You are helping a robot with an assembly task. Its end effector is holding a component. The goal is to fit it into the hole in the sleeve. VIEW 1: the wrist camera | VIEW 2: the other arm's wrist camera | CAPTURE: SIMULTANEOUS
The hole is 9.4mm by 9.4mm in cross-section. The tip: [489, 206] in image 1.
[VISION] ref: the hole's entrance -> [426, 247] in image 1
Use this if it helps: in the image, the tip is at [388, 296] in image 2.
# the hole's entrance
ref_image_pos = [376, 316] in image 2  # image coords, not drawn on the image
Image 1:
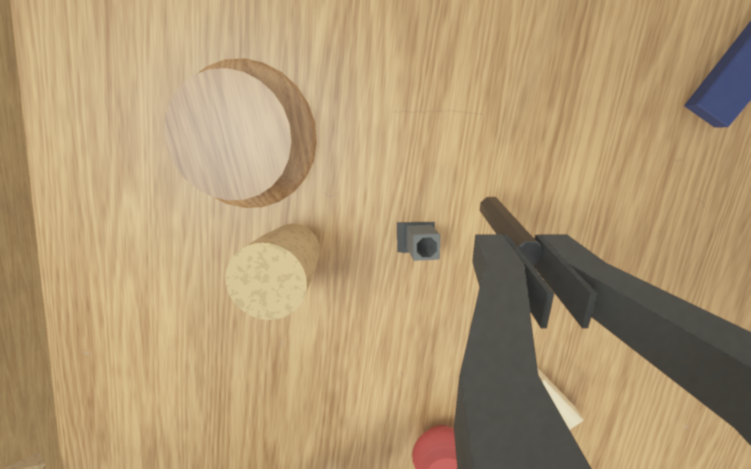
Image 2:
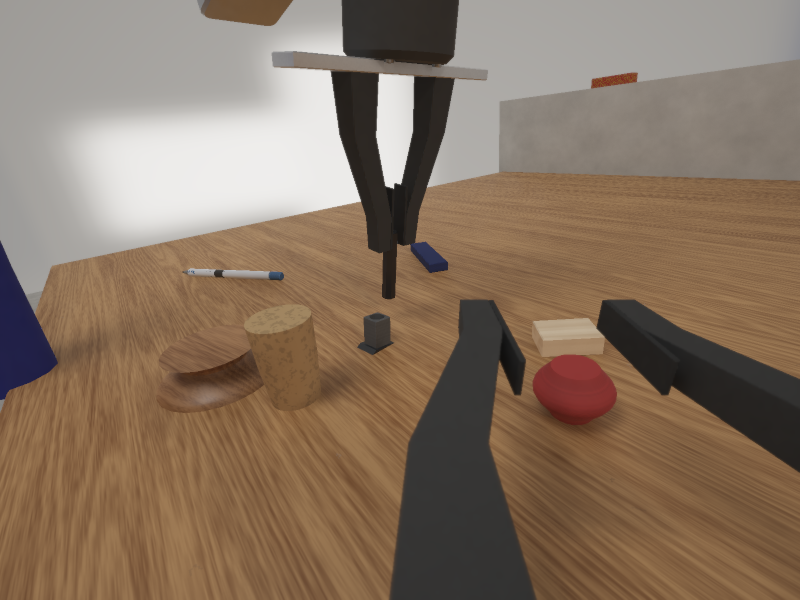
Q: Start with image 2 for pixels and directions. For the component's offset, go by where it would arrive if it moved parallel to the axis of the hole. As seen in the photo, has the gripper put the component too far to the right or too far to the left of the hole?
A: It has put it too far to the right.

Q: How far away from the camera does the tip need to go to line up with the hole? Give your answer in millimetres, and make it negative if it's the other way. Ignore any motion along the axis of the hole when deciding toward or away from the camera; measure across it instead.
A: -31

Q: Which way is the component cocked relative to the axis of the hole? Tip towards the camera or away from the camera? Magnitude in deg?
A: away, 9.7 degrees
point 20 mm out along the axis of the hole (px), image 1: [437, 261]
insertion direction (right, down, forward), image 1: [-0.08, -0.25, 0.97]
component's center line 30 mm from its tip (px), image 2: [389, 256]
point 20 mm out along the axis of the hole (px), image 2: [375, 286]
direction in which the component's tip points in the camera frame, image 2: [-0.04, 0.88, 0.48]
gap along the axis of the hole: 3 mm
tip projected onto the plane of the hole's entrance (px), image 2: [388, 300]
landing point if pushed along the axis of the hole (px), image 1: [487, 205]

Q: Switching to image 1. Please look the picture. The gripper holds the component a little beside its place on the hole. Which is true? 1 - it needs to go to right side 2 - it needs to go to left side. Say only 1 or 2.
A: 2

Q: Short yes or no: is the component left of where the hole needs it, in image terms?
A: No
